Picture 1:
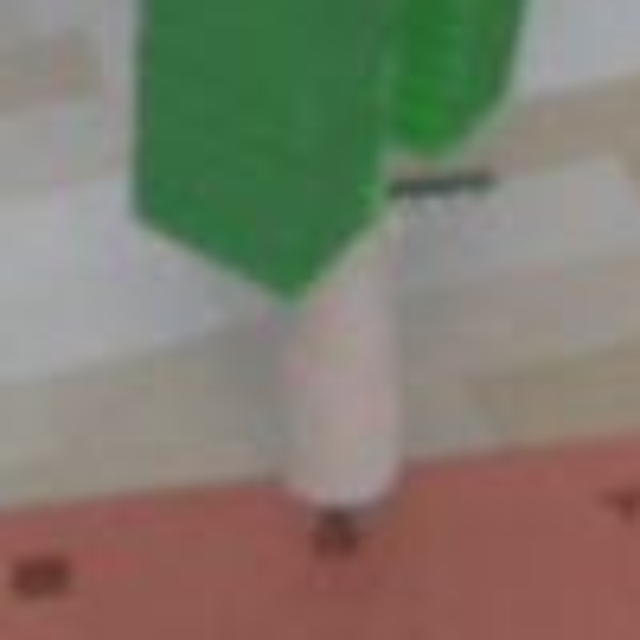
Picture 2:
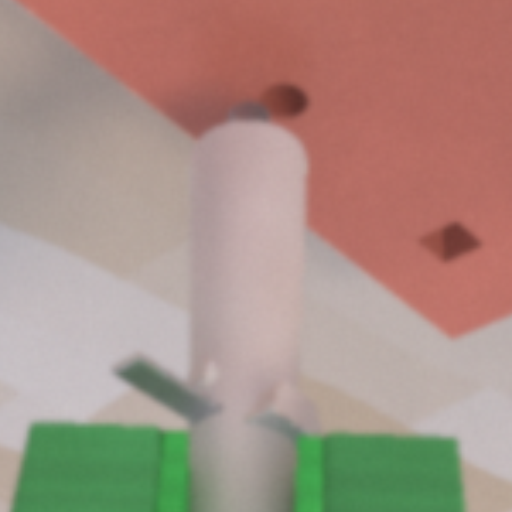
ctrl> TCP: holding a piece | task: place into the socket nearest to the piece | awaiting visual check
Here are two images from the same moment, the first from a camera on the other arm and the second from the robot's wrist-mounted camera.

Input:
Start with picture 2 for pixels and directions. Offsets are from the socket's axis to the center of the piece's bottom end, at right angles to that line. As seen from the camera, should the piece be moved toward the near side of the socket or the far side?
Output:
near

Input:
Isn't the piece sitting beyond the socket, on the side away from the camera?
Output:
Yes

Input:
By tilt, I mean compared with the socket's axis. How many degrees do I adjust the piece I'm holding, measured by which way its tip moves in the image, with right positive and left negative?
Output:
2°

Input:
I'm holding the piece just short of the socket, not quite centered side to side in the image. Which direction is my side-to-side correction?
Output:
Rightward.

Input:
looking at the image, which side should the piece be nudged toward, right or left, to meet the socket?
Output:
right

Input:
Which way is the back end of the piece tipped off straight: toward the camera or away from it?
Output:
The back end is tipped toward the camera.

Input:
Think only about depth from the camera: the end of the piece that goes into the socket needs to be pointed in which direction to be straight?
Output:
Toward the camera

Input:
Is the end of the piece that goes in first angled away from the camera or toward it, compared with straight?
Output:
away
